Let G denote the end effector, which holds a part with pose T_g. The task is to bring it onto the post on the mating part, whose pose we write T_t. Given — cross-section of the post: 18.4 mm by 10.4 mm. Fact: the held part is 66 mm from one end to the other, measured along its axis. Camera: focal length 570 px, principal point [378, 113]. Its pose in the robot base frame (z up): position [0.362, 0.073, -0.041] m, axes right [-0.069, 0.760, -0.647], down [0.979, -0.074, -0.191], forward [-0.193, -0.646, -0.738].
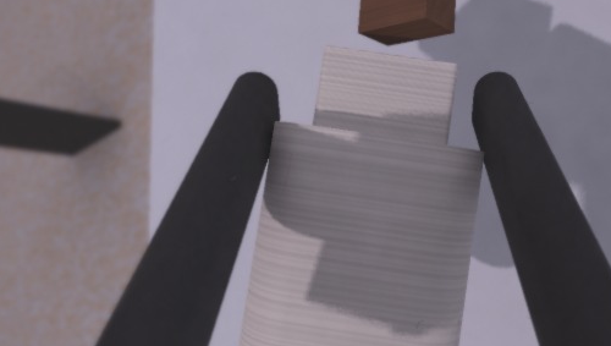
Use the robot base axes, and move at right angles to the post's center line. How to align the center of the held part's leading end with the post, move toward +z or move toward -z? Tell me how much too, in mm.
-z, 0.3 mm
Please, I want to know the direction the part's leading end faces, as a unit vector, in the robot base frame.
[-0.99, 0.13, 0.04]
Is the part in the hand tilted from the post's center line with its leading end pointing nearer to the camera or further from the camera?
Nearer
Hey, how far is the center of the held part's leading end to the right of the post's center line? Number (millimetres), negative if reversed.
-2.6
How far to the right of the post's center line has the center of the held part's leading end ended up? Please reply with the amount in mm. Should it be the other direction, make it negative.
-2.6
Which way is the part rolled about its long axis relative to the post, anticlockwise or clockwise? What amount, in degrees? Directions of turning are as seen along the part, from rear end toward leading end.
Clockwise, 40.4 degrees
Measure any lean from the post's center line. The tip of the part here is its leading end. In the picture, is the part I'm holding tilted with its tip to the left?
No
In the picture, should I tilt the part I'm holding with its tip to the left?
Yes
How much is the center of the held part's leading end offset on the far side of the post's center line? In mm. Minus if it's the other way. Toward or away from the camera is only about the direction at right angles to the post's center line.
1.8
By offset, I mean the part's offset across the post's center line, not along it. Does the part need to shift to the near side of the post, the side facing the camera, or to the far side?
near
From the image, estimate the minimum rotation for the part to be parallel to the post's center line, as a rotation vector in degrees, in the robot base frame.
[0, -2, 8]
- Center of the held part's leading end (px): [391, 62]
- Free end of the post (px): [405, 33]
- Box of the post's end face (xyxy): [357, 17, 454, 46]
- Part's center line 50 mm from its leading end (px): [356, 294]
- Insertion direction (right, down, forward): [0.07, -0.98, 0.19]
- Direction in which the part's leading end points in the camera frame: [0.15, -0.99, 0.08]
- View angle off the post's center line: 70.7 degrees
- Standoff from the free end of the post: 6.2 mm
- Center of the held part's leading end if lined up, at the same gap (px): [403, 60]
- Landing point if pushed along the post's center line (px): [392, 35]
